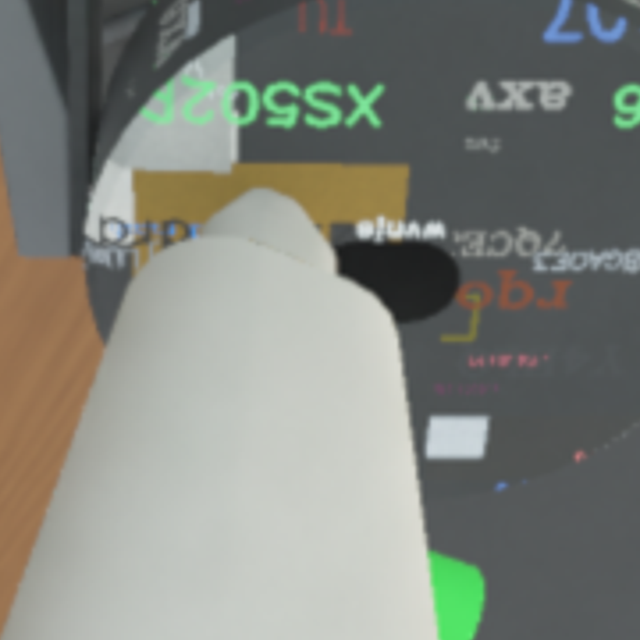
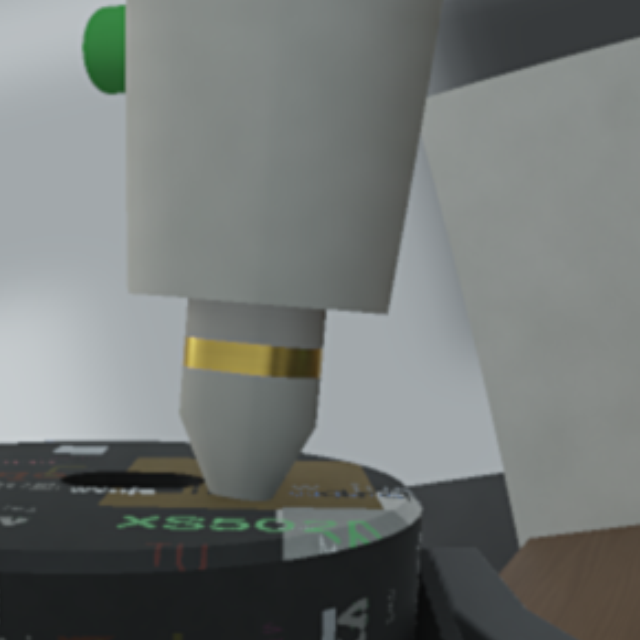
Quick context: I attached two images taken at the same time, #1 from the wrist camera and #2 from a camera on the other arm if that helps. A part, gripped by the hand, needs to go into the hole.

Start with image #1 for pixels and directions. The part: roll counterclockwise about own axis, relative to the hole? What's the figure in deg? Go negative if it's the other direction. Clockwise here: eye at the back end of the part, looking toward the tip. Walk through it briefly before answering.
Across its tip, its midline runs from (242, 196) to (299, 221)
Matched to the hole, that would run from (238, 207) to (303, 211)
So it's rolled about 25° clockwise
=> -25
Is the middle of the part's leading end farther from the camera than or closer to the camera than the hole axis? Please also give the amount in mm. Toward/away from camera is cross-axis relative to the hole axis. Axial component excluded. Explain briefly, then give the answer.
Image #1: tip at (270, 209), hole at (384, 282)
Image #2: tip at (240, 494), hole at (132, 479)
Let g be the gap along the axis, d the offset away from image #1's camera, and s the offset to the right in image #1
s ≈ -10.4 mm
In image #1 it looks -7.9 mm out along the axis: 0.64 g + 0.76 d + 0.04 s = -7.9
In image #2 it looks -1.4 mm out along the axis: 0.99 g + 0.16 d + 0.01 s = -1.4
Solving: g = 0.3 mm, d = -10.1 mm
=> closer, 10.1 mm
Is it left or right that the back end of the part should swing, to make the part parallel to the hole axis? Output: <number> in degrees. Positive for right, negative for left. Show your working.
Tip at (270, 209)
30 mm back along its center line: (248, 431)
If it were straight, that would be at (272, 433)
The difference has a component of 23.8 px left
At about 12.54 px/mm, that's 23.8 / 12.54 = 1.9 mm
Its back end leans asin(1.9 / 30) = 4° that way, so its tip points right
=> 4
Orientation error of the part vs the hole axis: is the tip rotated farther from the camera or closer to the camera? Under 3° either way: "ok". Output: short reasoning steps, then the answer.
Tip at (270, 209)
30 mm back along its center line: (248, 431)
If it were straight, that would be at (272, 433)
The difference has a component of 2.2 px closer to the camera
At about 8.72 px/mm, that's 2.2 / 8.72 = 0.3 mm
Its back end leans asin(0.3 / 30) = 1° that way, so its tip points farther from the camera
=> ok
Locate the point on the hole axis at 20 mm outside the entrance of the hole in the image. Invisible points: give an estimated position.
(396, 425)
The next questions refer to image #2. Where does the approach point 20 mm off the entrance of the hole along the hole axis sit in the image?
(133, 282)
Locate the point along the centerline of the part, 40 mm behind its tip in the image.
(276, 63)
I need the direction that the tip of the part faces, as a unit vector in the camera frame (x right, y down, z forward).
[-0.08, 0.98, 0.17]
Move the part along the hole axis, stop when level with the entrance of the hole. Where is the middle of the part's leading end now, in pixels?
(240, 498)
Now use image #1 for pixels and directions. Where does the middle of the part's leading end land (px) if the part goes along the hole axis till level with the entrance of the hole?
(270, 207)
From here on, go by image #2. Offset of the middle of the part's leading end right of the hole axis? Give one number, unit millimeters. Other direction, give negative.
10.5
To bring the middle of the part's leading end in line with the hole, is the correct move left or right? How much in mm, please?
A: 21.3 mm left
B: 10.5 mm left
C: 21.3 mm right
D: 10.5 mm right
B
